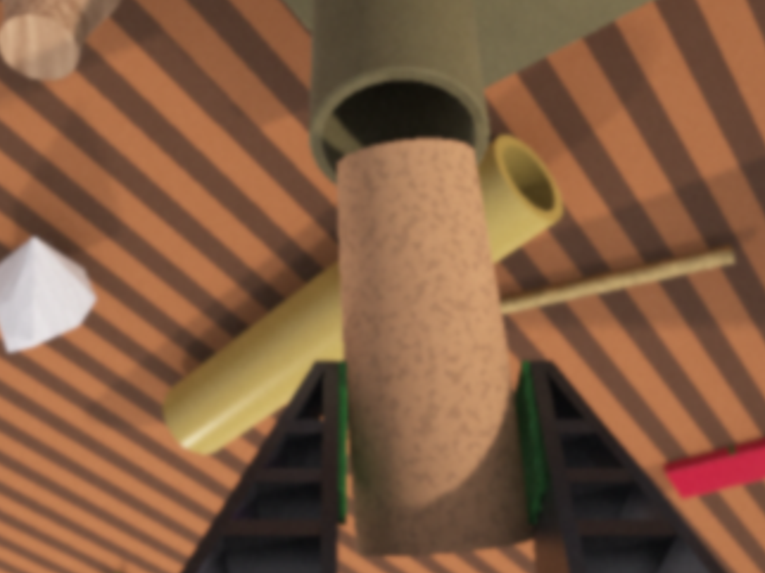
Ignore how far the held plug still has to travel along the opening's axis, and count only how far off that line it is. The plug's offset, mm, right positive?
0.7 mm
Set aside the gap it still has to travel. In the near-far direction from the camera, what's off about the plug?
It's too near the camera.
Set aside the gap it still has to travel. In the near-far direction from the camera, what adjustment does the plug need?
Move it farther from the camera.
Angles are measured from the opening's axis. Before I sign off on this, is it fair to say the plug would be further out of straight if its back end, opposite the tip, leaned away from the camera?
Yes
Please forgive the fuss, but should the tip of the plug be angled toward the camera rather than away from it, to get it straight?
No
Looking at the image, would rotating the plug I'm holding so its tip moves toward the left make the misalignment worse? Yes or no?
Yes
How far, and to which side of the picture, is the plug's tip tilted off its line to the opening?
3° to the left
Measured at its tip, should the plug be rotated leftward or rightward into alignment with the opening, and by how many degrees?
Rightward, 3°
